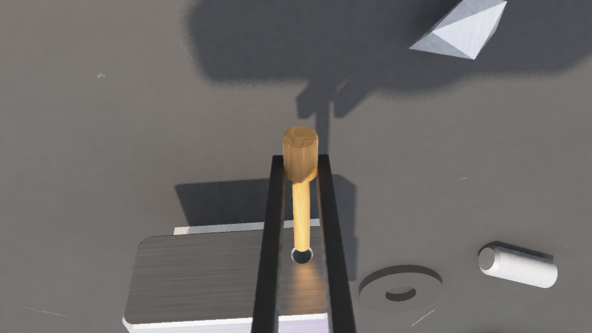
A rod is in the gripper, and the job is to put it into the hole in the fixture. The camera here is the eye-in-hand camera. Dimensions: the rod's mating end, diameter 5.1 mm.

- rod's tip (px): (302, 245)
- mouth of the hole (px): (302, 254)
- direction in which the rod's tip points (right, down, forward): [0.02, 0.69, 0.73]
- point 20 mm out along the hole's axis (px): (298, 218)
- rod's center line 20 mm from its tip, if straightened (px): (298, 208)
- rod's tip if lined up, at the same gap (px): (301, 246)
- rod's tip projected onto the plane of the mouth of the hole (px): (302, 252)
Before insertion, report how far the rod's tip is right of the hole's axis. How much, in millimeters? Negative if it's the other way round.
0.3
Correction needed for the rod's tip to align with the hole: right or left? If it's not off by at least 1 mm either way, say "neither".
neither
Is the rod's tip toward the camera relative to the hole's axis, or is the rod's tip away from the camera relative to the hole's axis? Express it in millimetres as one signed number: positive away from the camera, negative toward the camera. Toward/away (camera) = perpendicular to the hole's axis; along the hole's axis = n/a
0.5
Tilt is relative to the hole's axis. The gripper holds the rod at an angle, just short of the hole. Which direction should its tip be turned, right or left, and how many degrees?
Right, 3 degrees
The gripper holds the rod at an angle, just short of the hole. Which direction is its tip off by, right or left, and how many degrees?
Left, 3 degrees
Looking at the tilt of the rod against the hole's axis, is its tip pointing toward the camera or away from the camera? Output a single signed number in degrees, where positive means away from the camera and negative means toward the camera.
-1
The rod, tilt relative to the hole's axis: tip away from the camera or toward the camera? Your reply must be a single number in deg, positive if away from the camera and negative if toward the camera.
-1
